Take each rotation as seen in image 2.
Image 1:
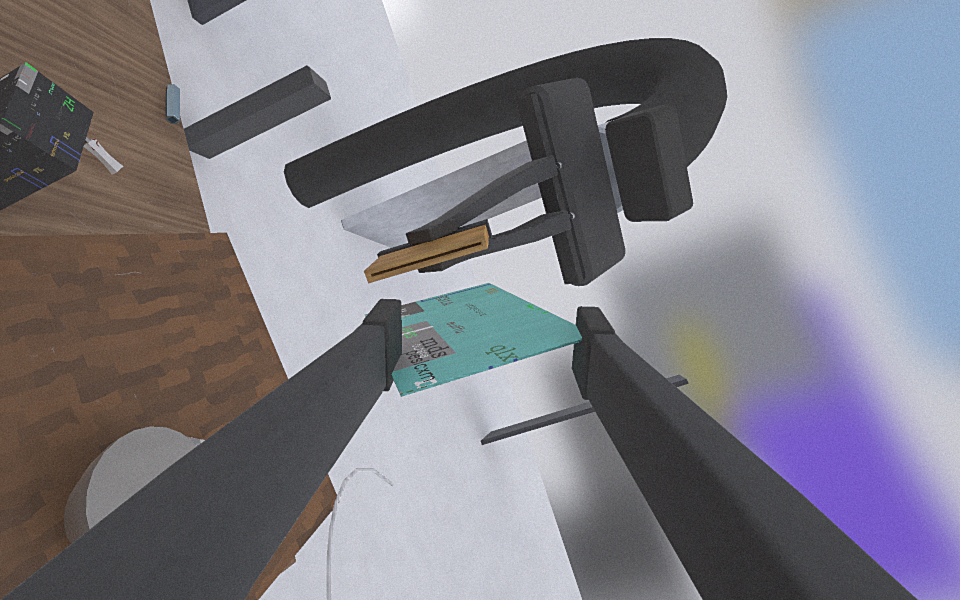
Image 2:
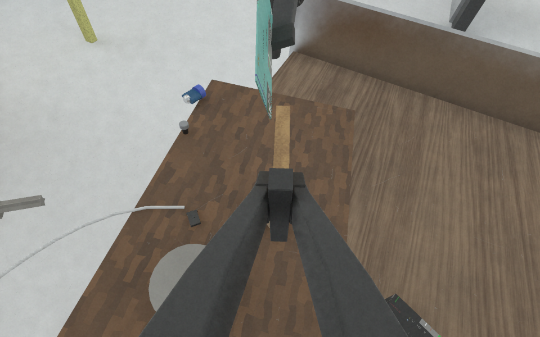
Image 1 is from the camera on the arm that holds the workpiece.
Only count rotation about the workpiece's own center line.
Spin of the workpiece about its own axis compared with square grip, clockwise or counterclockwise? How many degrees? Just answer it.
13° clockwise
